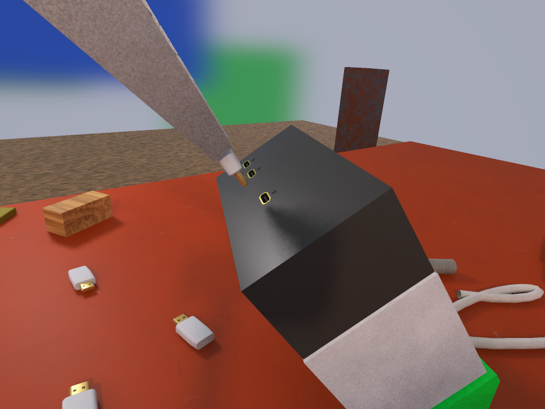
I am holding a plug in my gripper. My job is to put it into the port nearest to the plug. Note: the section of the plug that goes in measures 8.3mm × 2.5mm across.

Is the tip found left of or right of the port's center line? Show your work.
Tip at [244, 182], port at [264, 197]
Gap along the axis ≈ 10.1 mm
Pushed straight in, it lands at [259, 202]
Its miss has a component of 7.0 px left
Scale that way ≈ 2.49 px/mm
Offset = 7.0 / 2.49 = 2.8 mm
Answer: Left
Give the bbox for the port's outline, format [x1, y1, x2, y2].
[260, 193, 269, 203]
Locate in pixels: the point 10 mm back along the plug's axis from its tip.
[230, 162]
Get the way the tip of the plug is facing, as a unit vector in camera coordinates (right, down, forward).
[0.53, 0.75, 0.40]
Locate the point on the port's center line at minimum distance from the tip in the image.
[250, 178]
